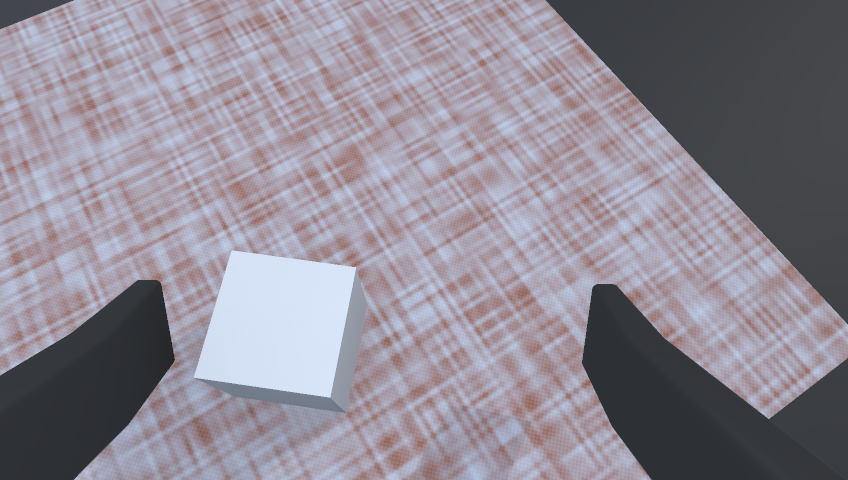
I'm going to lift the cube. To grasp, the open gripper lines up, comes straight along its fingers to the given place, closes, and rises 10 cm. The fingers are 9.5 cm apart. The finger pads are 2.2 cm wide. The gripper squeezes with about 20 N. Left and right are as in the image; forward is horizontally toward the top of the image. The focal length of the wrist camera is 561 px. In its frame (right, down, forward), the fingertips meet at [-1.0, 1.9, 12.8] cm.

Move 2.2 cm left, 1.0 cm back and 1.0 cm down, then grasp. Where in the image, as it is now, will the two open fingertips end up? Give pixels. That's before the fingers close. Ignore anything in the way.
[84, 373] and [489, 376]

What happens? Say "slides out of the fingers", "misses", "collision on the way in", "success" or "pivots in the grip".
success

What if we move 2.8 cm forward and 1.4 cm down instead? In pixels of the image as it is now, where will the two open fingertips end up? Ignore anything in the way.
[208, 234] and [560, 237]

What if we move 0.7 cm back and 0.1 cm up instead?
[160, 352] and [592, 356]

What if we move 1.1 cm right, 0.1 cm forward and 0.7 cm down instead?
[224, 327] and [622, 331]

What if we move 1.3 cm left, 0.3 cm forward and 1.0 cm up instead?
[91, 295] and [537, 299]

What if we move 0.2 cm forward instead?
[169, 314] and [585, 317]
